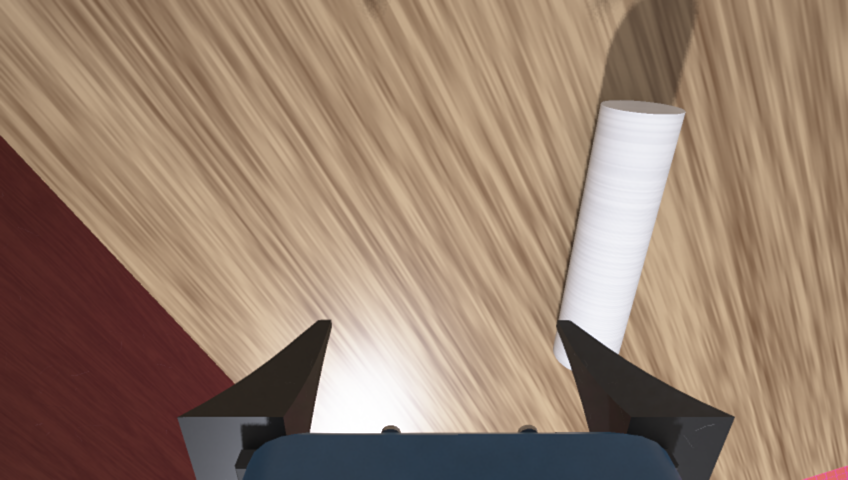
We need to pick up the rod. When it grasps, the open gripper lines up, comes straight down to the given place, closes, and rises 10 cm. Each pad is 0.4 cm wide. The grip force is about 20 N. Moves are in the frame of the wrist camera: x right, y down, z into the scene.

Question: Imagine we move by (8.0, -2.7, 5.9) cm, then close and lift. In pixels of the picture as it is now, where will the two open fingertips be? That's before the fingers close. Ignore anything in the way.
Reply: (505, 251) and (675, 252)

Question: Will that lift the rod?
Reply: Yes.

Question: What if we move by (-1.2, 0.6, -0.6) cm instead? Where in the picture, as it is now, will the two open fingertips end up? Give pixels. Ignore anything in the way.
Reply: (297, 341) and (529, 342)

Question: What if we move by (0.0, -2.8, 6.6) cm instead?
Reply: (355, 250) and (521, 250)

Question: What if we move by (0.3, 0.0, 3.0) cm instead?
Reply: (350, 311) and (543, 311)

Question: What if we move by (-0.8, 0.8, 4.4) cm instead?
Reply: (334, 323) and (515, 323)

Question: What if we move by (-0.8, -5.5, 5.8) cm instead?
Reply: (339, 199) and (510, 199)

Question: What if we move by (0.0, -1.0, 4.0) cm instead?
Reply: (348, 286) and (532, 286)

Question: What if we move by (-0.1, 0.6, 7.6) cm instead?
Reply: (356, 309) and (515, 310)

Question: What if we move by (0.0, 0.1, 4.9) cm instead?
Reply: (351, 308) and (528, 308)
